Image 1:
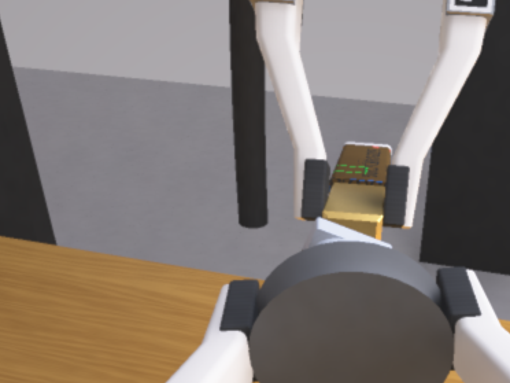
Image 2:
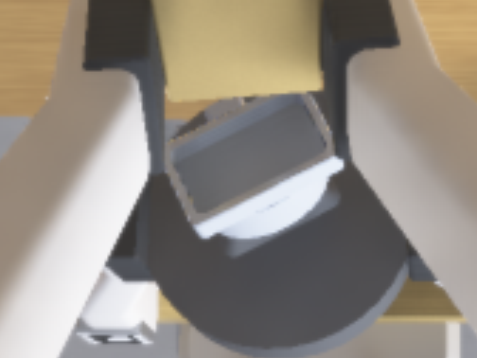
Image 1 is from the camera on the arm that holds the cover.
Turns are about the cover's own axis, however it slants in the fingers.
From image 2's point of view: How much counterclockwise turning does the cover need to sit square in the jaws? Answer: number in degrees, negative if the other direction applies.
-27.0

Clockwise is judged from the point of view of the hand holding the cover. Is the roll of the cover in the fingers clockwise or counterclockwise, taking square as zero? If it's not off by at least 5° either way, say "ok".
clockwise

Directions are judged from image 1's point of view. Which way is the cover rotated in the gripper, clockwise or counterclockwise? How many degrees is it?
27.0° clockwise

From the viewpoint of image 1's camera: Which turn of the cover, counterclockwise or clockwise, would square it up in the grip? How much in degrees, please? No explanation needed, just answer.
27.0° counterclockwise
